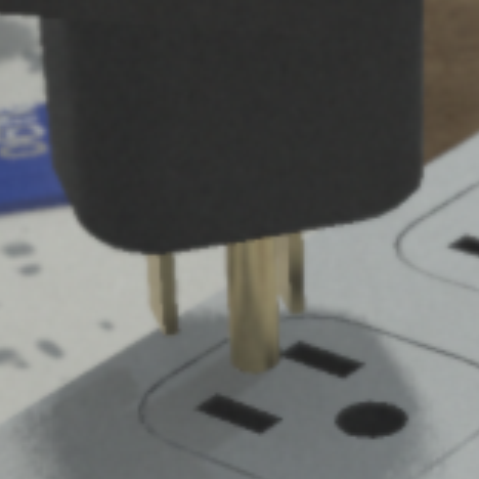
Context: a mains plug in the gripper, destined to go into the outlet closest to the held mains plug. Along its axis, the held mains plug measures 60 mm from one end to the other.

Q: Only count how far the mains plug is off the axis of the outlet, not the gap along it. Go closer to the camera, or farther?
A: Closer.
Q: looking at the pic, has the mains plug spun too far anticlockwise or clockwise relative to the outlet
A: clockwise
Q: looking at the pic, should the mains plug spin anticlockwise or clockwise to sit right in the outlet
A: anticlockwise
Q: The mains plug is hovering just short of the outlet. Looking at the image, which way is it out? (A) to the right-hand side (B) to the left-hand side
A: B
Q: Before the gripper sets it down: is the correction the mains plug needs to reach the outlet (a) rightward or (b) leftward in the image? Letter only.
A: a
